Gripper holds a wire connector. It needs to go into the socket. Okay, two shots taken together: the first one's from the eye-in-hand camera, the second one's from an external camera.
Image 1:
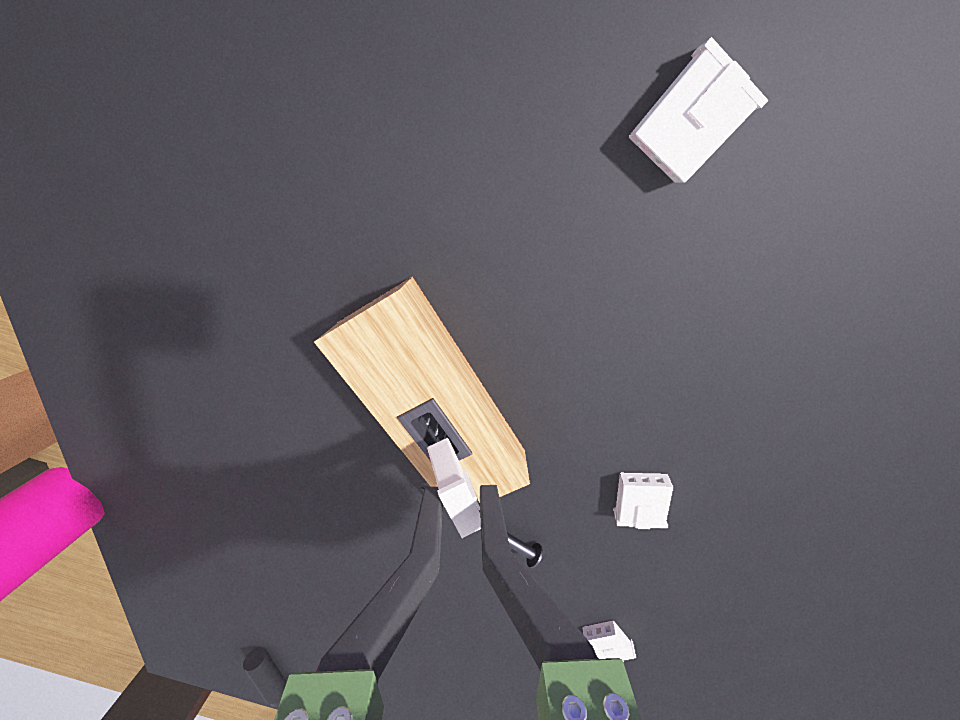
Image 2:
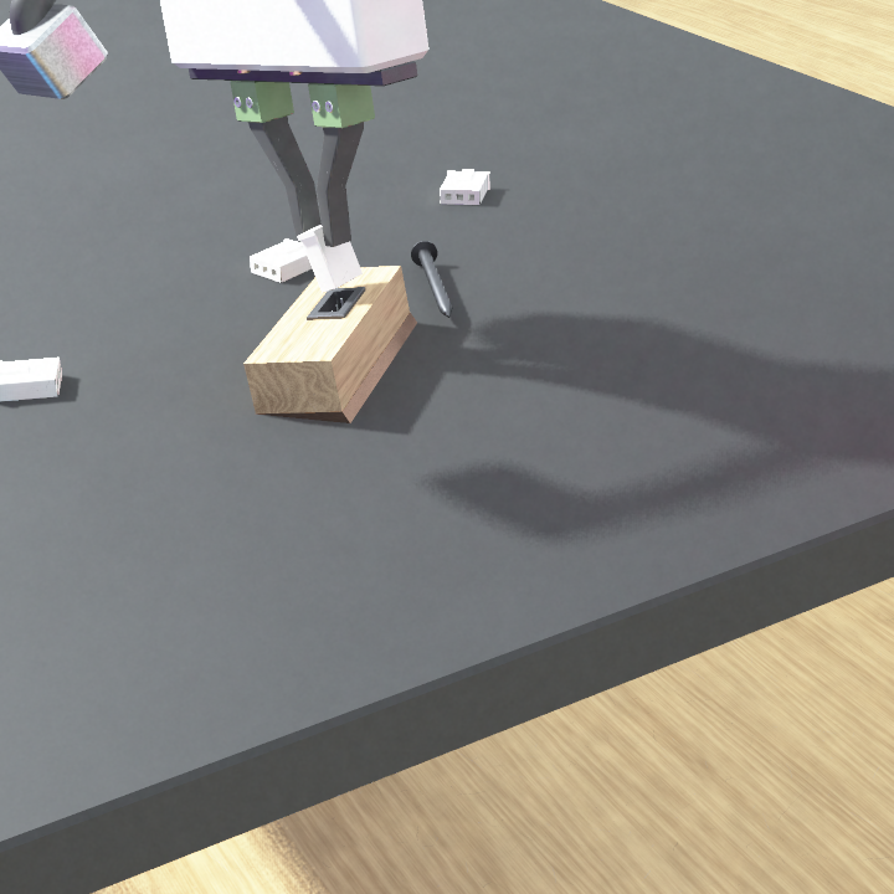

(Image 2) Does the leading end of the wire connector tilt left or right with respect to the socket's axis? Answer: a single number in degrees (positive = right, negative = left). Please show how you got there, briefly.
Leading end at (342, 283)
20 mm back along its center line: (324, 238)
If it were straight, that would be at (333, 238)
The difference has a component of 8.4 px left
At about 2.41 px/mm, that's 8.4 / 2.41 = 3.5 mm
Its tail end leans asin(3.5 / 20) = 10° that way, so its leading end points right
So: 10

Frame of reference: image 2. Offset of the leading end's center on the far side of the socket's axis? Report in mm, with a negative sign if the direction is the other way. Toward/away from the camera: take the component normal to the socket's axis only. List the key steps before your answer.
Image 2: leading end at (342, 283), socket at (336, 301)
Image 1: leading end at (446, 461), socket at (435, 437)
Let g be the gap along the axis, d the offset away from image 2's camera, and s the offset to the right in image 2
s ≈ 4.2 mm
In image 2 it looks 6.7 mm out along the axis: 0.93 g + 0.36 d = 6.7
In image 1 it looks 6.4 mm across the axis (right is positive): 0.92 d - 0.4 s = 6.4
Solving: g = 3.8 mm, d = 8.8 mm
So: 8.8

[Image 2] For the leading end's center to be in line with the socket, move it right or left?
left

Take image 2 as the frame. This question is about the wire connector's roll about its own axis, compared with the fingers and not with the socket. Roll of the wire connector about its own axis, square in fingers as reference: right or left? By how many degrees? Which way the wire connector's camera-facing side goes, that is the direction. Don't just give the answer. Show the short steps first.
Across its leading end, its midline runs from (335, 285) to (350, 281)
Square in the fingers, that would run from (337, 284) to (348, 282)
So it's rolled about 18° right
So: 18 degrees right

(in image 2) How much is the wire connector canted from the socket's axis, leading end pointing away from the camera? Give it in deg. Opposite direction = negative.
-15

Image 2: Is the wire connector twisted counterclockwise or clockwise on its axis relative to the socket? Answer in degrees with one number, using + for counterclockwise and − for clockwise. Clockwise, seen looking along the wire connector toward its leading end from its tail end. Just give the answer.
-12

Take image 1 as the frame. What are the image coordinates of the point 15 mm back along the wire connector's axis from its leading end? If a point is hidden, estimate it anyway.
(455, 488)

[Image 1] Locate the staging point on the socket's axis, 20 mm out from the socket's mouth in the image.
(427, 472)

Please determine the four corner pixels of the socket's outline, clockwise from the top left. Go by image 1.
(409, 421), (429, 411), (460, 452), (440, 461)

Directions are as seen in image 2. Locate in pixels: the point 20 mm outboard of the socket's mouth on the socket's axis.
(326, 256)

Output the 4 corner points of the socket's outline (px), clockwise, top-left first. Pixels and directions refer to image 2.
(334, 291), (354, 290), (338, 311), (317, 312)

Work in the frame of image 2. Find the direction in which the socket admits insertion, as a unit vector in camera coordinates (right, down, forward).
[0.16, 0.87, 0.46]

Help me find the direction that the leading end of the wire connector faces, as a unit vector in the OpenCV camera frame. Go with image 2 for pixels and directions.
[0.36, 0.91, 0.21]

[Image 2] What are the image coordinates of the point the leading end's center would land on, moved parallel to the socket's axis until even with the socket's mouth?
(344, 291)

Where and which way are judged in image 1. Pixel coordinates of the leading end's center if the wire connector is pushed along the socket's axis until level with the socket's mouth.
(447, 455)

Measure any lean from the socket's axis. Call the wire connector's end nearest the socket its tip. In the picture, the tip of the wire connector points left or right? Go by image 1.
left

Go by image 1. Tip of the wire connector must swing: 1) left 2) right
2
